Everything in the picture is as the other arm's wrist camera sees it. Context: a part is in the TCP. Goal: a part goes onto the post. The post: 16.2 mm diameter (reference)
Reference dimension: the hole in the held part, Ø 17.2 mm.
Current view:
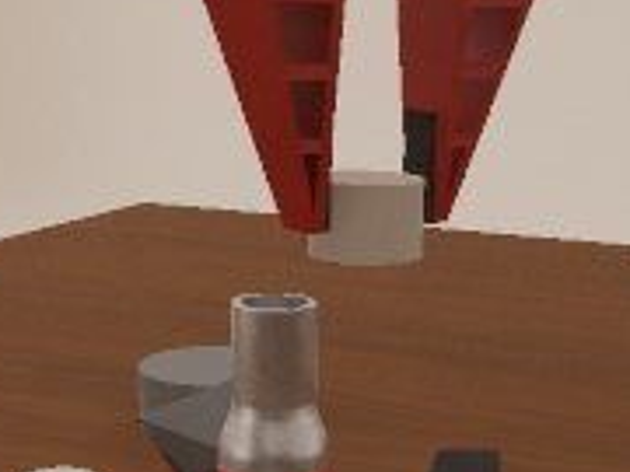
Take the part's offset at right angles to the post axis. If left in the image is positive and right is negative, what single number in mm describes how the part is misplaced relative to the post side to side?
-17 mm
